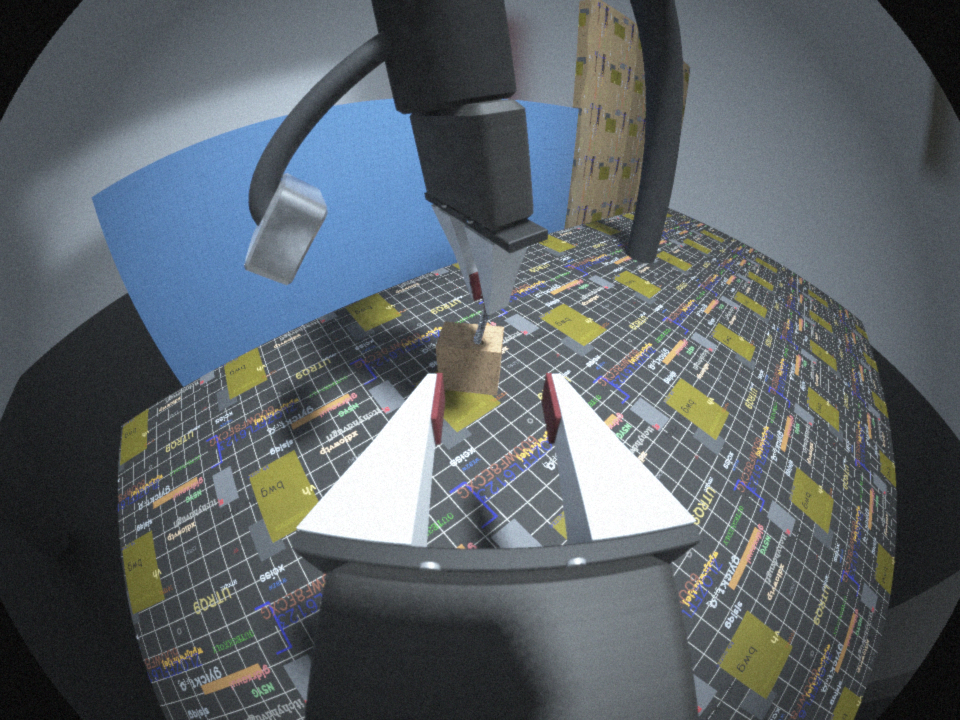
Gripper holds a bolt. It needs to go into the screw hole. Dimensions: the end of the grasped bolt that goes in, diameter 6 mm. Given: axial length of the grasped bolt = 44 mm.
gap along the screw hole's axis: 7.5 mm
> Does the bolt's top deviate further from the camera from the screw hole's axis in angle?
yes
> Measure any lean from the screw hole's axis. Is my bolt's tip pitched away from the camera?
No.
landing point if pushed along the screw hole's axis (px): (476, 349)
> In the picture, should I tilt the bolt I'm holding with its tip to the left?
No
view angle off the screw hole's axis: 50 deg
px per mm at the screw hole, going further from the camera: 0.8
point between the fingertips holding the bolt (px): (489, 302)
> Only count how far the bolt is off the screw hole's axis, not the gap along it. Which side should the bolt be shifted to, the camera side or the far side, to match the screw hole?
The far side, 10.4 mm.
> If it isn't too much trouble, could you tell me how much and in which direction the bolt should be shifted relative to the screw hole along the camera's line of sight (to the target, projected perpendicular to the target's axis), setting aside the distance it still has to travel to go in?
10.4 mm away from the camera
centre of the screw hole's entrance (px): (480, 341)
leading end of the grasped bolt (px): (476, 342)
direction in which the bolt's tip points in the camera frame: [-0.26, 0.79, 0.56]
